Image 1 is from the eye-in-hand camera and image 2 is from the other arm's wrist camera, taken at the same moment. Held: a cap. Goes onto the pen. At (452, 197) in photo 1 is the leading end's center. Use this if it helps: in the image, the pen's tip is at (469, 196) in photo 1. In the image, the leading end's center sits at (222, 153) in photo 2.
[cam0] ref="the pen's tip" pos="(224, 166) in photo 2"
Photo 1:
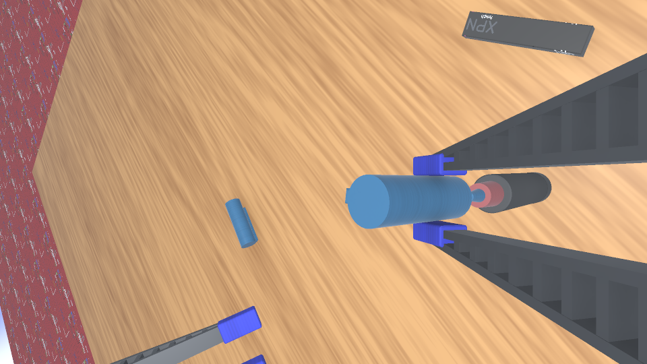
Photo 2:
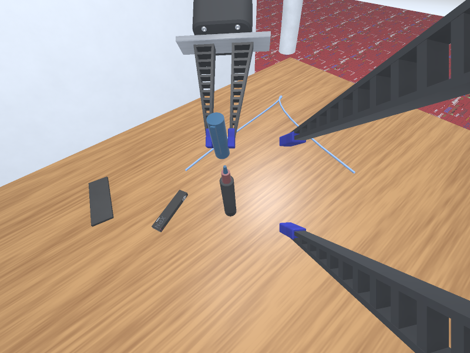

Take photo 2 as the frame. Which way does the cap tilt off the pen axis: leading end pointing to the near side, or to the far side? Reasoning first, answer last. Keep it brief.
If it were straight, the cap would be seen about 45° from end-on
It's seen about 39° from end-on
Its tail end leans 45 - 39 = 6° to the near side, so its leading end points to the far side
Answer: far side

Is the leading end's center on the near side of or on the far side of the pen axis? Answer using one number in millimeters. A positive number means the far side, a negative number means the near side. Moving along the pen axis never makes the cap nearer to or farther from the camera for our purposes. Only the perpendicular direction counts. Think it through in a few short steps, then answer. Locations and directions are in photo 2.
Photo 2: leading end at (222, 153), pen at (224, 166)
Photo 1: leading end at (452, 197), pen at (469, 196)
Let g be the gap along the axis, d the offset away from photo 2's camera, and s the offset to the right in photo 2
s ≈ -0.7 mm
In photo 2 it looks 14.9 mm out along the axis: 0.66 g + 0.75 d = 14.9
In photo 1 it looks 6.3 mm out along the axis: 0.36 g - 0.93 d - 0.05 s = 6.3
Solving: g = 21.0 mm, d = 1.4 mm
Answer: 1.4

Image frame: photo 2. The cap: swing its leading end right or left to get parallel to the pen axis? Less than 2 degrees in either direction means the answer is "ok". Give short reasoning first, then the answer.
Leading end at (222, 153)
50 mm back along its center line: (215, 119)
If it were straight, that would be at (217, 116)
The difference has a component of 2.5 px left
At about 1.07 px/mm, that's 2.5 / 1.07 = 2.3 mm
Its tail end leans asin(2.3 / 50) = 3° that way, so its leading end points right
Answer: left
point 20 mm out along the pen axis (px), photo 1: (450, 199)
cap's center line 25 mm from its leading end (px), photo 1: (416, 199)
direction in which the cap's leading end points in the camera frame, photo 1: [0.72, 0.00, 0.69]
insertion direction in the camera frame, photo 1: [0.64, -0.03, 0.77]
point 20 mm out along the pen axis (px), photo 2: (223, 154)
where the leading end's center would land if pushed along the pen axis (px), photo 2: (224, 165)
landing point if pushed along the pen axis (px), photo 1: (472, 194)

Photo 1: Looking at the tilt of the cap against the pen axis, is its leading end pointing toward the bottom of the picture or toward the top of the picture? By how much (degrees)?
2 degrees down

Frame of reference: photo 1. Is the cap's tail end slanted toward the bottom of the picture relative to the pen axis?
no
